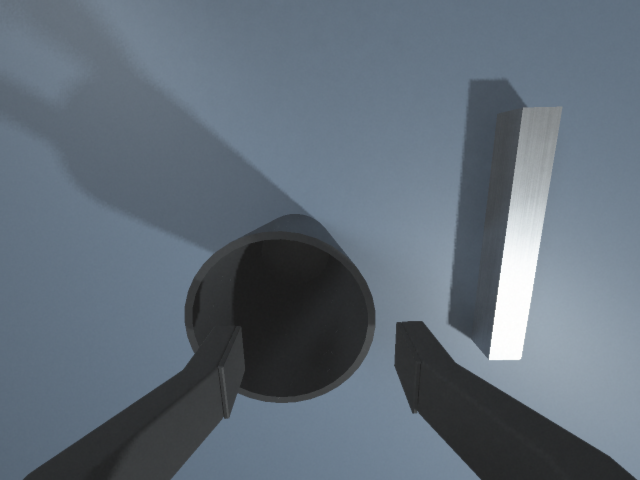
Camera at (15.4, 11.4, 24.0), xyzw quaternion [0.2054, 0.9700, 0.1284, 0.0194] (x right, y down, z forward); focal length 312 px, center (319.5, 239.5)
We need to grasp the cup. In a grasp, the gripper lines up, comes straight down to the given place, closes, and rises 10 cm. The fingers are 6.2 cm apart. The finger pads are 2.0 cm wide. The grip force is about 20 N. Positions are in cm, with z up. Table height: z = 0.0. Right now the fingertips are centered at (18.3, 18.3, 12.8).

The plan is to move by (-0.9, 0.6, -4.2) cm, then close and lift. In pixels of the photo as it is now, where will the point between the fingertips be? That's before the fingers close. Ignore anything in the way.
(337, 303)

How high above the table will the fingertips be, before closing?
8.6 cm

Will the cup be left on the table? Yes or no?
No
